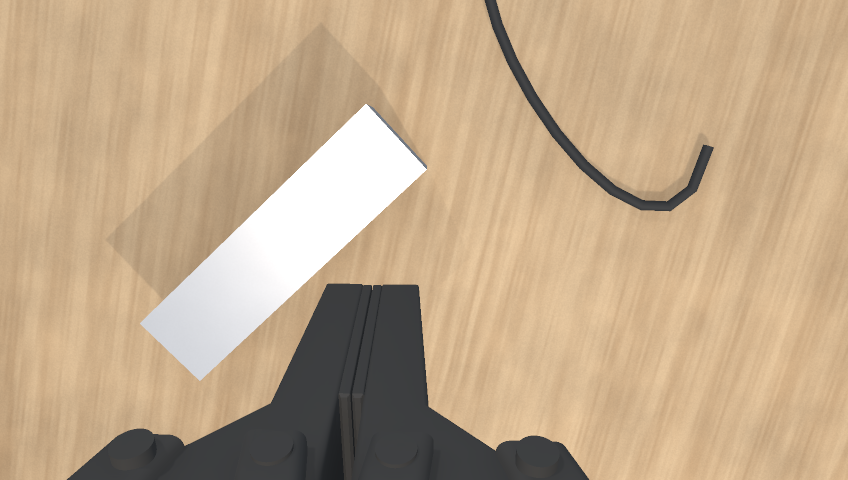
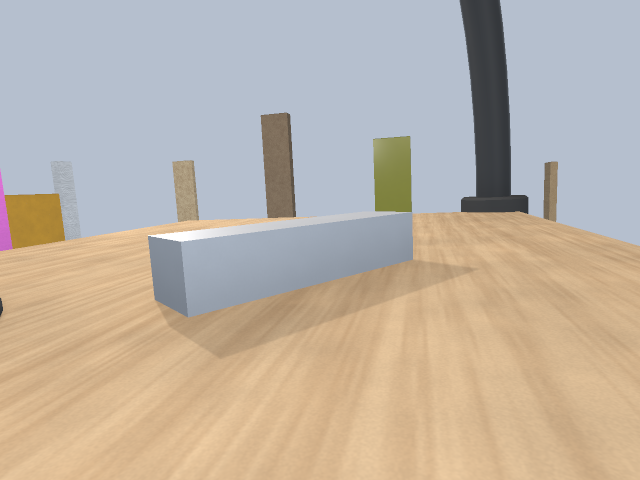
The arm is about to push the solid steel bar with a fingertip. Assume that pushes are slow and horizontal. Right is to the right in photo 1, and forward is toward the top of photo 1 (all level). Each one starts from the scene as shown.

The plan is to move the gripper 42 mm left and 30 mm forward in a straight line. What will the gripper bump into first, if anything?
Nothing

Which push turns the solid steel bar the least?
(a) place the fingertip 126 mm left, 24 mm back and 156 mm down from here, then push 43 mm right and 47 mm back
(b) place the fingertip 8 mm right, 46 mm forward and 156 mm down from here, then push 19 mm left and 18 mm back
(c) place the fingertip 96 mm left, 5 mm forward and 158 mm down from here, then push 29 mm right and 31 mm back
(b)

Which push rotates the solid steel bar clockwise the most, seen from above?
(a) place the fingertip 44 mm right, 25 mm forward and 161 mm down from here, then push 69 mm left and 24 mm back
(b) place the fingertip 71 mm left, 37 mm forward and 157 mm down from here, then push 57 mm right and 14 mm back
(b)

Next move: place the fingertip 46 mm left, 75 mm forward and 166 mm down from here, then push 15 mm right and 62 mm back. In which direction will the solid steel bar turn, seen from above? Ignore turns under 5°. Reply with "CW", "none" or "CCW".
CW

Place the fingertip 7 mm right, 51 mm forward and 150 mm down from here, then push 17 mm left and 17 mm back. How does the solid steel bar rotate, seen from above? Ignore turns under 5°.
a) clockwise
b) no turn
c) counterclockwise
b

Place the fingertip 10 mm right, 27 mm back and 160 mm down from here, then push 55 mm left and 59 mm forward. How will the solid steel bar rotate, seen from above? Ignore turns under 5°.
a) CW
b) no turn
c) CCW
c

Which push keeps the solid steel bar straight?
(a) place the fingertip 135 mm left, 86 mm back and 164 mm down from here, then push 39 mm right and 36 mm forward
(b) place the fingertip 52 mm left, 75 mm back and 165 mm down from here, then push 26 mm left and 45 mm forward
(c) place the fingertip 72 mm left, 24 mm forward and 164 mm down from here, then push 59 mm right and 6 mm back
(a)

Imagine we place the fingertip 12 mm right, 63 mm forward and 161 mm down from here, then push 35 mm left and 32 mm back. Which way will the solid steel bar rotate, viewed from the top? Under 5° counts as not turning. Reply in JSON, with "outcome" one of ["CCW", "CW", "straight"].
{"outcome": "straight"}

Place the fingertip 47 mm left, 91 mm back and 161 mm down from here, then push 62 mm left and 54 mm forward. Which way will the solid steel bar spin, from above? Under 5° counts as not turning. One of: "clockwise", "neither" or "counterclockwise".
clockwise

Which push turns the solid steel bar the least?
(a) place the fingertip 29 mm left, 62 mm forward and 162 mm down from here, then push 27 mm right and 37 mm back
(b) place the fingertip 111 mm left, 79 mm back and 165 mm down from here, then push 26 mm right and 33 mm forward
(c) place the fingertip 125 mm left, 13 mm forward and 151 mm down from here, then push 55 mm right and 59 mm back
(b)
